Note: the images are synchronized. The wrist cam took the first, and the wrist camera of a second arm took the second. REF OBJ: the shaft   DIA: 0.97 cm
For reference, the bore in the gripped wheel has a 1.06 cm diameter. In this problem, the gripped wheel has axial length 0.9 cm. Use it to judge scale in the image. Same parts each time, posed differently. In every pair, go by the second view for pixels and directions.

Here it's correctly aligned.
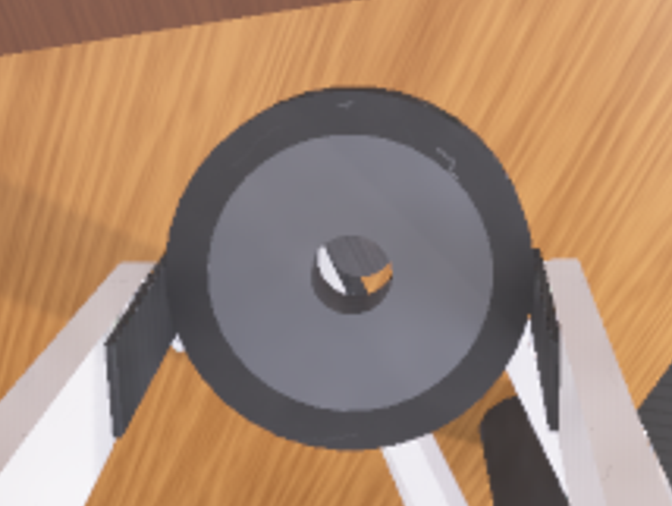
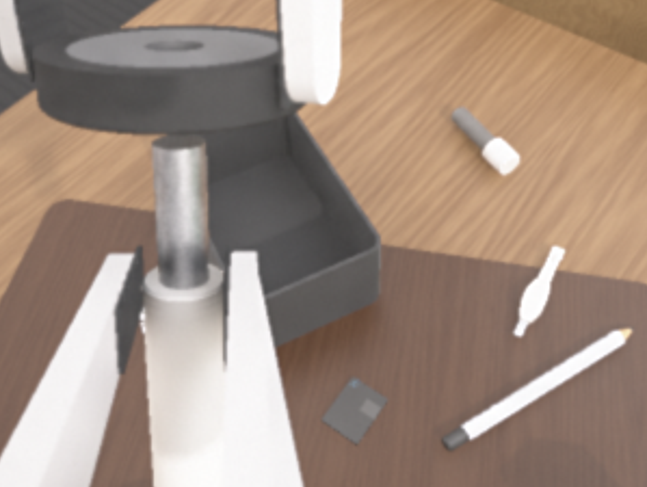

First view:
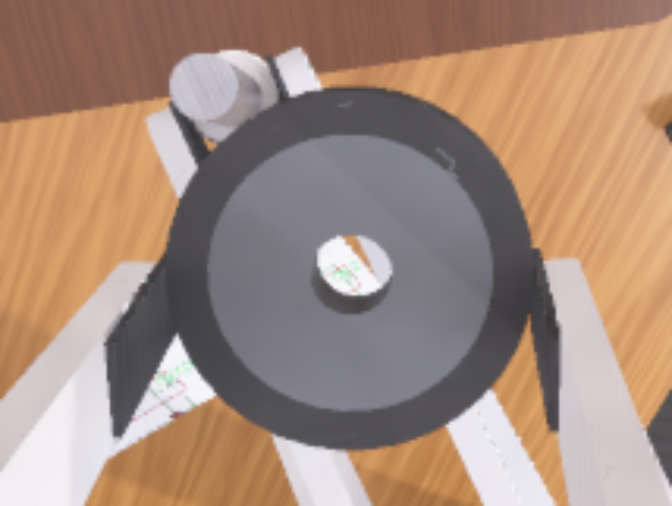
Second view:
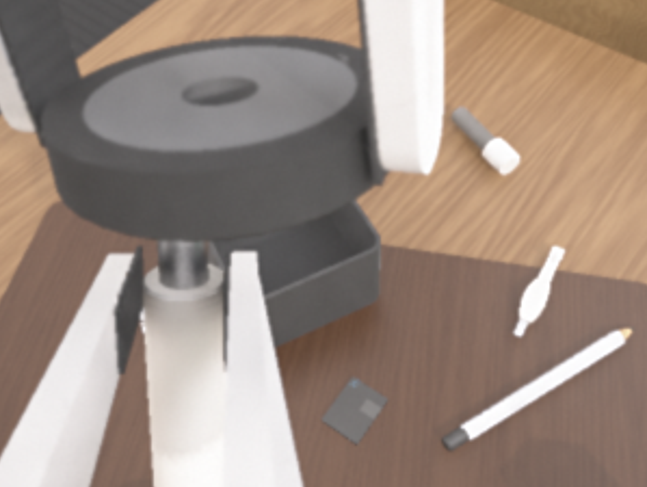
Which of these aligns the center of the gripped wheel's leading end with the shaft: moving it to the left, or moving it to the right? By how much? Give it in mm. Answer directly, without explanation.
7.8 mm left
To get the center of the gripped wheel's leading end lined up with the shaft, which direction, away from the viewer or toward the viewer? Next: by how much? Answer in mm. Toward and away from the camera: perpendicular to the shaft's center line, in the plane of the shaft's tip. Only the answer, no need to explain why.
31.9 mm away
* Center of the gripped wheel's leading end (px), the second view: (228, 153)
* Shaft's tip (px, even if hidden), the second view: (178, 142)
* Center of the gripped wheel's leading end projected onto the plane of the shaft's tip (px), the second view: (229, 205)
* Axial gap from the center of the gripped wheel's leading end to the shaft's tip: 7.9 mm

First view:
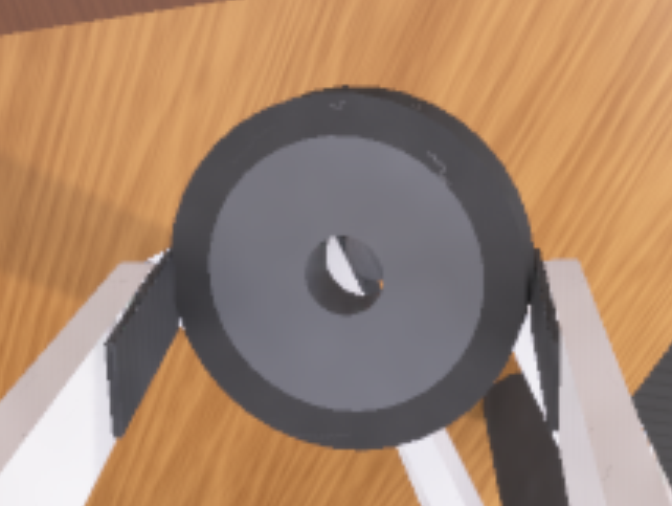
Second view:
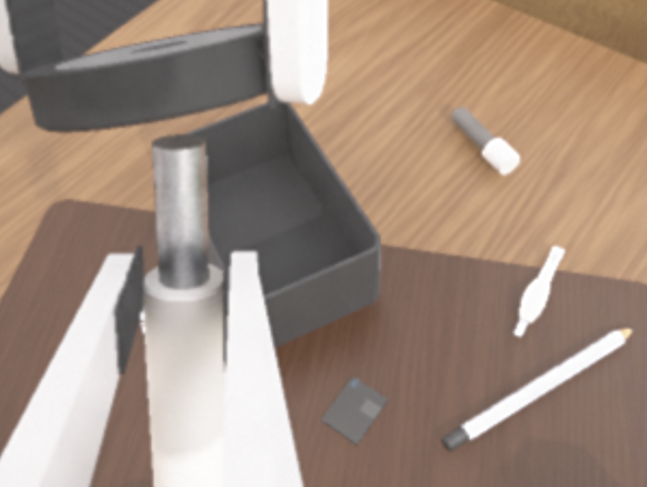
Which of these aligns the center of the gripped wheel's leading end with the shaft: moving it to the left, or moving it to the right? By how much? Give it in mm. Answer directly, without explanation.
1.1 mm right
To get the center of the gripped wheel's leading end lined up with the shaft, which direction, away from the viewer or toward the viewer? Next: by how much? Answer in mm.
1.5 mm toward
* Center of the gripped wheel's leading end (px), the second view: (170, 98)
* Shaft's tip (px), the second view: (178, 142)
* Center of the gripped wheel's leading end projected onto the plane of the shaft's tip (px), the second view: (172, 139)
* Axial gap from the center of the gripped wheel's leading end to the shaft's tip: 7.7 mm
